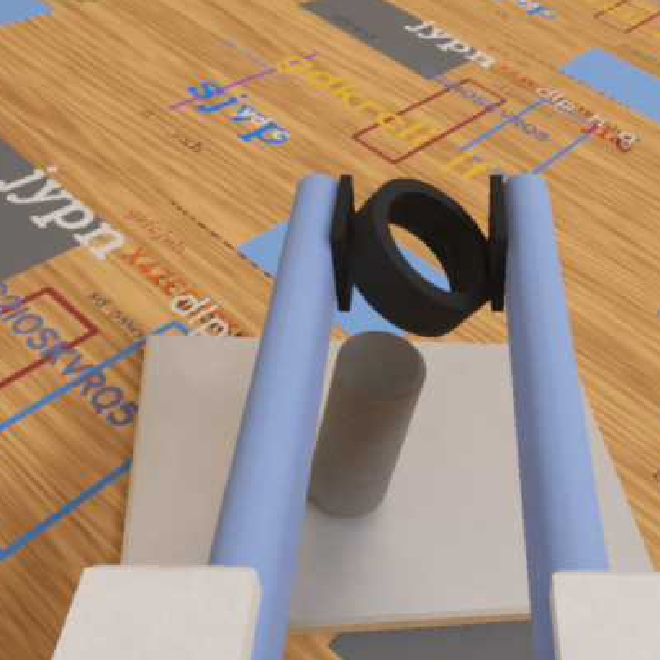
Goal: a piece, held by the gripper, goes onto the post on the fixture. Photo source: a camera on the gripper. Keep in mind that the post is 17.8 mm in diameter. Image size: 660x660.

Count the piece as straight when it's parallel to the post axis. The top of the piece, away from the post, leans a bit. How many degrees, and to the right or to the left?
25° to the right
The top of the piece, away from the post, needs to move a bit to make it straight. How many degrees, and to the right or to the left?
25° to the left
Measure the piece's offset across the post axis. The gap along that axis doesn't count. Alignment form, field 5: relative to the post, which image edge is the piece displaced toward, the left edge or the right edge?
Left edge
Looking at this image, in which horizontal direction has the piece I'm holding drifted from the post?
To the left.
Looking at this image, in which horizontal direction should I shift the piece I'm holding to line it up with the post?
To the right.
